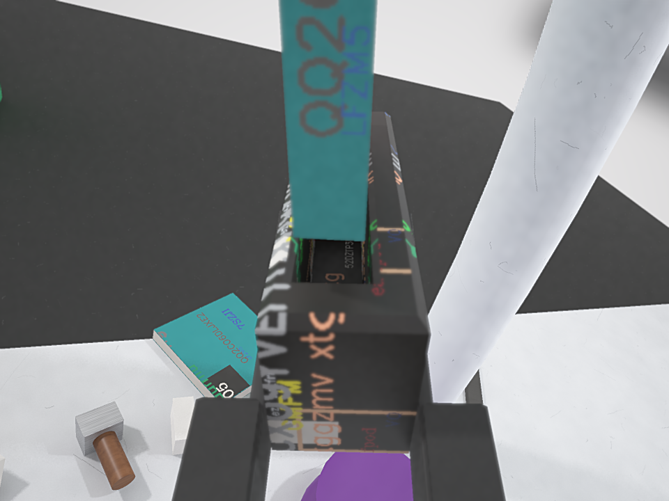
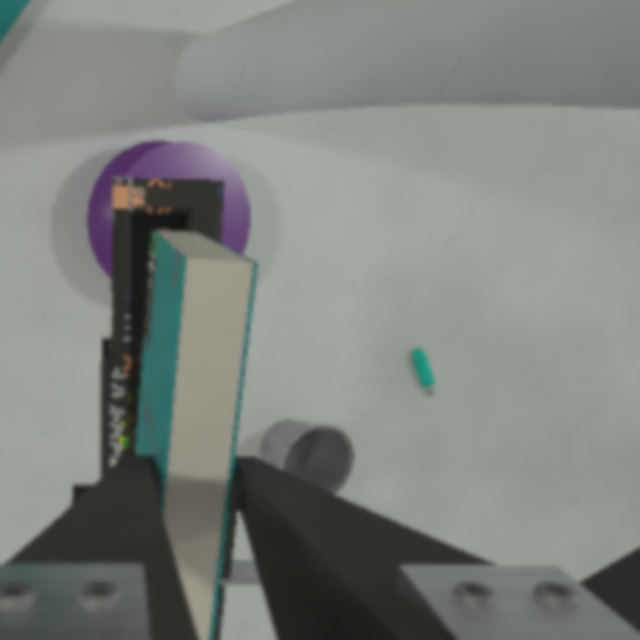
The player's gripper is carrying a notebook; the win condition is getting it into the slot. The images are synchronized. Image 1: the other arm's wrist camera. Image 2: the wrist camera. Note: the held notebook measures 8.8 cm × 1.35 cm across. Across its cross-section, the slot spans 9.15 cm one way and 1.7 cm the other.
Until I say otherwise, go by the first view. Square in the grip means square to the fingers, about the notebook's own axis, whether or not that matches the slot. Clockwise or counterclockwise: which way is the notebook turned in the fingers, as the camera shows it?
clockwise
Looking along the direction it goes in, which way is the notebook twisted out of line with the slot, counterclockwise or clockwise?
It's twisted 3.0° clockwise out of line.
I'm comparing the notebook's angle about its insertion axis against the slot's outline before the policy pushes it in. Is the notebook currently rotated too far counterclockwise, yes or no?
No.
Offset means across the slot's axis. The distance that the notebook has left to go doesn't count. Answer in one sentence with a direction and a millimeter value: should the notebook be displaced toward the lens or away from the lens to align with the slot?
It should be displaced 2.9 mm away from the lens.
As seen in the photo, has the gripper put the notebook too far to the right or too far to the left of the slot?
It has put it too far to the right.
